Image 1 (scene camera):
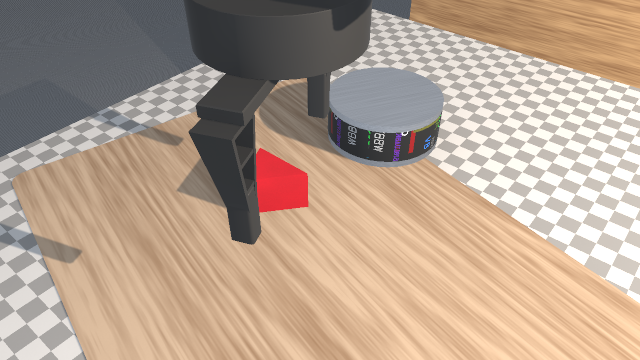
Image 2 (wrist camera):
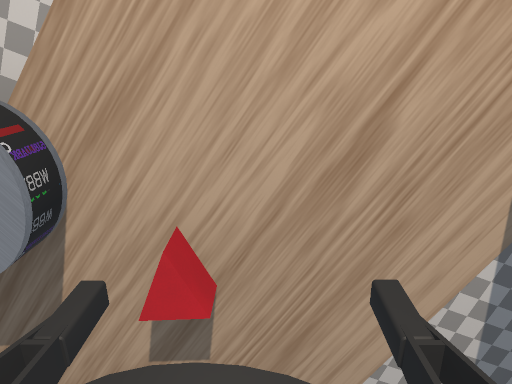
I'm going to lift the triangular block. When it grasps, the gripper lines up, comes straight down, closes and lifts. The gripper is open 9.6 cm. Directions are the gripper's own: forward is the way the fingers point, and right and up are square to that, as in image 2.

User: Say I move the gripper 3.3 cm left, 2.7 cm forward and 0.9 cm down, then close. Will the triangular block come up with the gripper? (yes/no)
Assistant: no

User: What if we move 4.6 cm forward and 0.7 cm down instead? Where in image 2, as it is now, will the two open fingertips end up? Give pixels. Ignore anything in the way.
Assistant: [147, 248] and [342, 247]

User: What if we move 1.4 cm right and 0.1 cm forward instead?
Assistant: [148, 290] and [409, 289]

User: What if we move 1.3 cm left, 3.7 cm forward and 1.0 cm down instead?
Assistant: [115, 264] and [318, 263]
